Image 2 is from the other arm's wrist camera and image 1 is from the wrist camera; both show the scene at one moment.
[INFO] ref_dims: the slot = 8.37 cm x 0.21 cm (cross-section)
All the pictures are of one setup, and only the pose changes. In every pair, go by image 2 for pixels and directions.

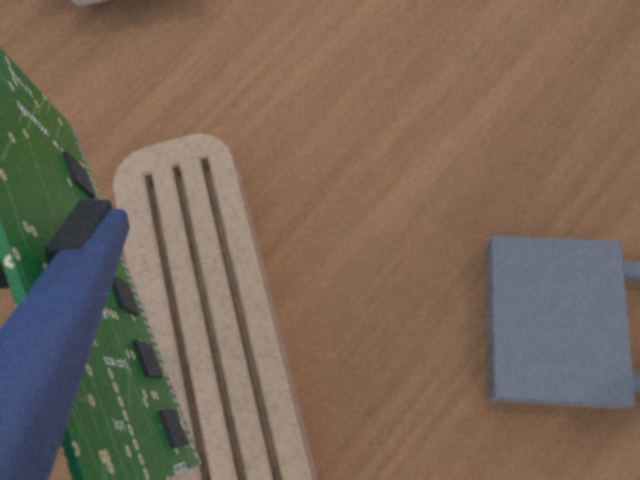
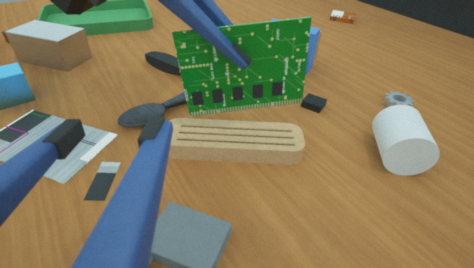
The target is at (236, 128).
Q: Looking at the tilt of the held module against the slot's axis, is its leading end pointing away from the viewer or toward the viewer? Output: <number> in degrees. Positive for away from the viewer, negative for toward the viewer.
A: 3
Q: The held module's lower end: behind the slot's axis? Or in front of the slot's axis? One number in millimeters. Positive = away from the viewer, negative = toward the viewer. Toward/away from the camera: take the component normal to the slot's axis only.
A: 5
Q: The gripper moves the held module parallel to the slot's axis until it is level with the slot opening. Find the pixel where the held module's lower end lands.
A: (245, 124)
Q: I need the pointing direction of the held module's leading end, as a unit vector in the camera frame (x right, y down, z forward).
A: [0.06, 0.74, 0.67]
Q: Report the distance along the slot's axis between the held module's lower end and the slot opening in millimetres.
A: 15 mm

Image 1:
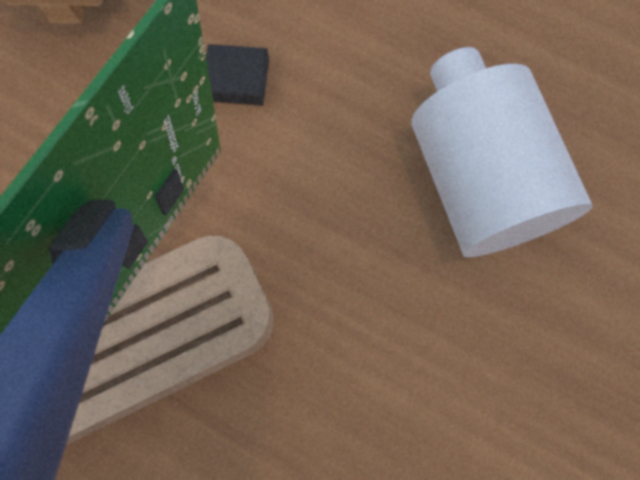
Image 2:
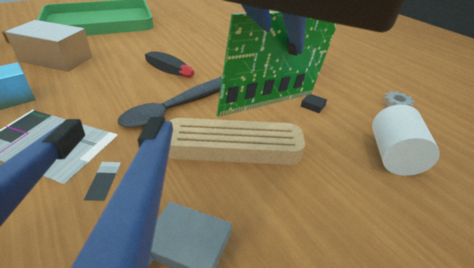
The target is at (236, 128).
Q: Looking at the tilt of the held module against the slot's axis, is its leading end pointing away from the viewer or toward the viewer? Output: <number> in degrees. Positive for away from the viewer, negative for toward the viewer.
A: -1
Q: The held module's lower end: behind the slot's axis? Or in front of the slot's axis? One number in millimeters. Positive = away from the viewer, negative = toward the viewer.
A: -1
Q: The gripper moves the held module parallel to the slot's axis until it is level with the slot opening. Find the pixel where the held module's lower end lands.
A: (264, 131)
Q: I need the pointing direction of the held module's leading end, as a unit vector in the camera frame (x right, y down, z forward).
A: [-0.16, 0.76, 0.63]
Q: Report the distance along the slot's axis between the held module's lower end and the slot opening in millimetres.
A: 25 mm

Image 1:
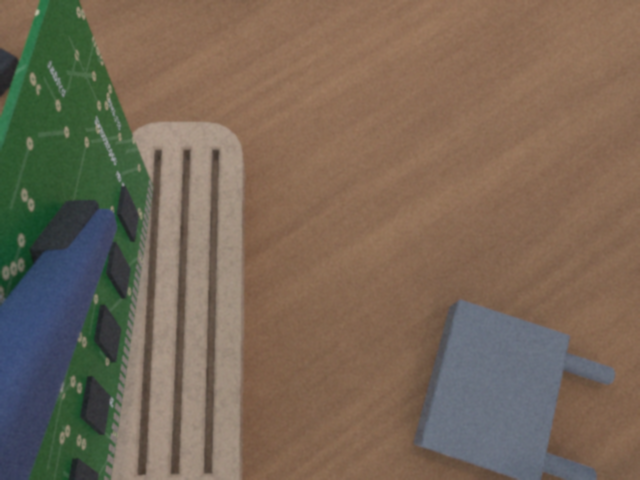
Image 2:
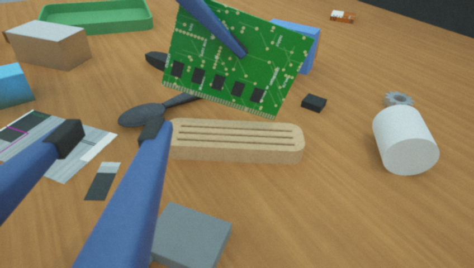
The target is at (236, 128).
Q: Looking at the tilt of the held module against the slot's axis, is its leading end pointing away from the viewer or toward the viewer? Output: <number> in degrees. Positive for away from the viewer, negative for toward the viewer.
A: -4
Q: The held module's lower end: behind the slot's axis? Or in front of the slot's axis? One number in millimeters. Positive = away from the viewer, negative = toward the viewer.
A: 0
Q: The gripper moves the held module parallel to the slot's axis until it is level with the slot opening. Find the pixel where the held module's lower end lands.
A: (219, 127)
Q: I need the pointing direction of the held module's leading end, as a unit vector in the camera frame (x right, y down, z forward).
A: [-0.33, 0.77, 0.55]
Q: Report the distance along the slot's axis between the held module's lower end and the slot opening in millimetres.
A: 22 mm

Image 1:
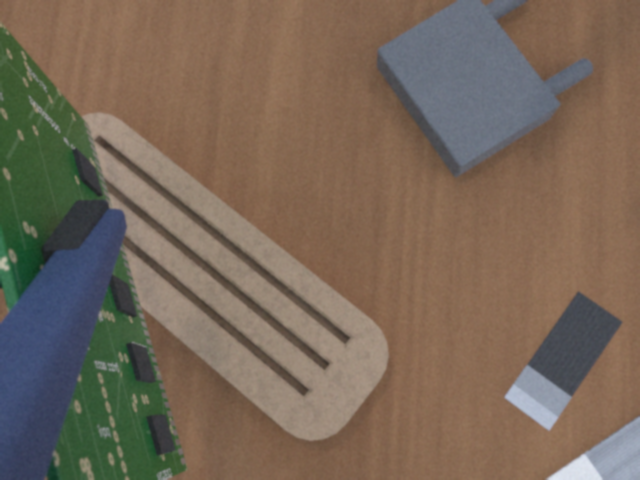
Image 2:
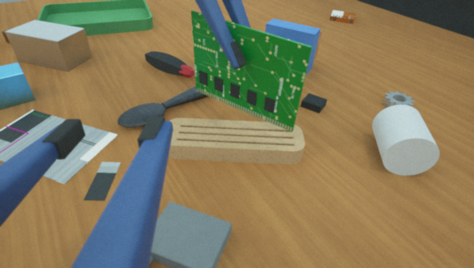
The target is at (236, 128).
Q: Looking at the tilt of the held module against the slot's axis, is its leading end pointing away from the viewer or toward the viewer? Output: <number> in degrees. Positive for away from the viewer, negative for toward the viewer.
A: 4
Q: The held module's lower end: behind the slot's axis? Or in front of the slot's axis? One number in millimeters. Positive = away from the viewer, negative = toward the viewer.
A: 6
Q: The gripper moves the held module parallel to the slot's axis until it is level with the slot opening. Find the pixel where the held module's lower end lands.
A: (240, 123)
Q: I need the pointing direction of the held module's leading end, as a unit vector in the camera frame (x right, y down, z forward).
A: [-0.03, 0.72, 0.69]
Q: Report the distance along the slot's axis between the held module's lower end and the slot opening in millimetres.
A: 13 mm

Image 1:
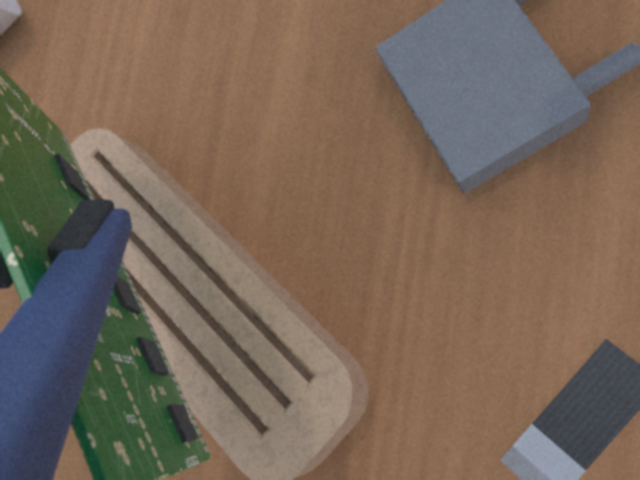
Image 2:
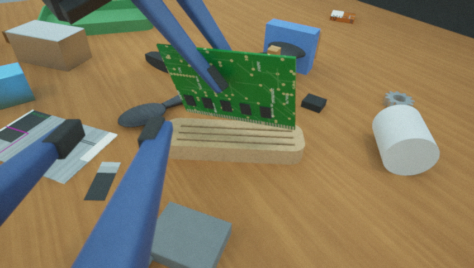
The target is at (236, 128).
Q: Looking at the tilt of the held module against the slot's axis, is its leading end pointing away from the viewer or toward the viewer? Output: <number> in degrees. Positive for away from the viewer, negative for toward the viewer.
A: 16
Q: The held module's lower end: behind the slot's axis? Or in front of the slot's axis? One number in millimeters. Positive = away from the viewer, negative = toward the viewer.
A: -3
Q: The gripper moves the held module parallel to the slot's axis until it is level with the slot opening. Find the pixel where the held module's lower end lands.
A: (237, 130)
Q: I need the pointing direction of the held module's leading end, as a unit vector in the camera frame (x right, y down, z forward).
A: [0.16, 0.57, 0.81]
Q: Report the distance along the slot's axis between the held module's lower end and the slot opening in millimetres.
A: 10 mm
